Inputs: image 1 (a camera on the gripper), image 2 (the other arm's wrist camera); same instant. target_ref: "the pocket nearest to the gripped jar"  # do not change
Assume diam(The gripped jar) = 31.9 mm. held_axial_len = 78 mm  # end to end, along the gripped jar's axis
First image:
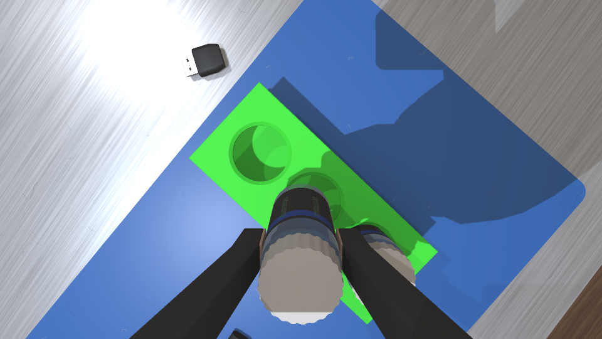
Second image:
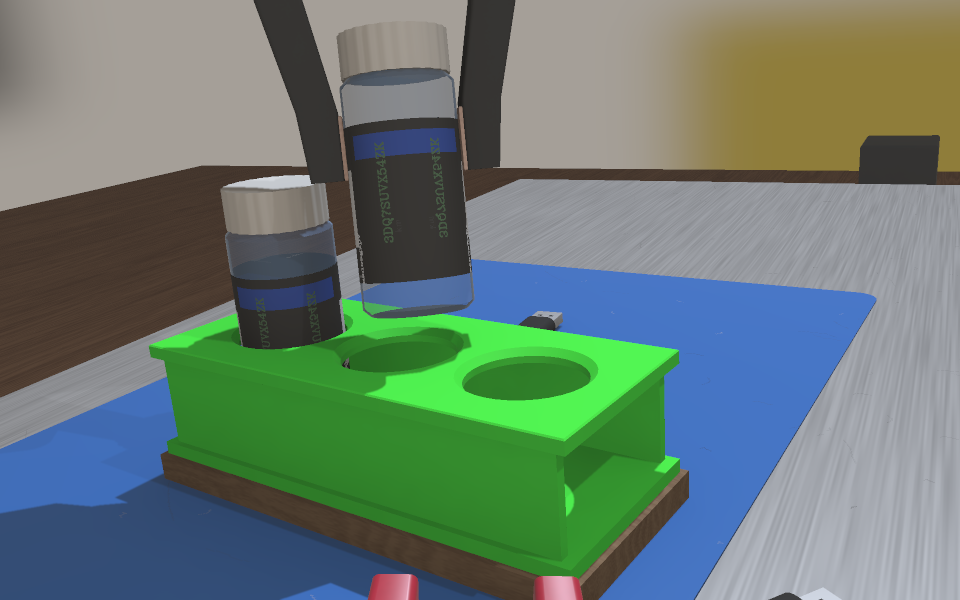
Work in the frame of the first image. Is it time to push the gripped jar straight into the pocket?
Not yet. Tilt the gripped jar's back end 11 degrees toward the top of the picture, pivoting on its leading end. Move the gripped jar 7.1 mm to the right and 2.3 mm toward the top of the picture. Then guide it straight in.
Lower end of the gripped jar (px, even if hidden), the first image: [301, 209]
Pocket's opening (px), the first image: [313, 203]
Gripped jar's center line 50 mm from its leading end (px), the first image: [300, 250]
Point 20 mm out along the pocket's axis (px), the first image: [314, 208]
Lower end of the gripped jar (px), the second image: [419, 311]
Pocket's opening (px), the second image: [398, 347]
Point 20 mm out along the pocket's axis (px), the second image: [391, 280]
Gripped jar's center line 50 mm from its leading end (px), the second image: [401, 134]
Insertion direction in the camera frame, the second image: [0.07, 0.96, 0.29]
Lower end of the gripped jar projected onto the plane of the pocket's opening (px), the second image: [422, 342]
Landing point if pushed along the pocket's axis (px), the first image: [301, 207]
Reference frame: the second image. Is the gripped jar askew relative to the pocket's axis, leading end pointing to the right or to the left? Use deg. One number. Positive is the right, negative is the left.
0
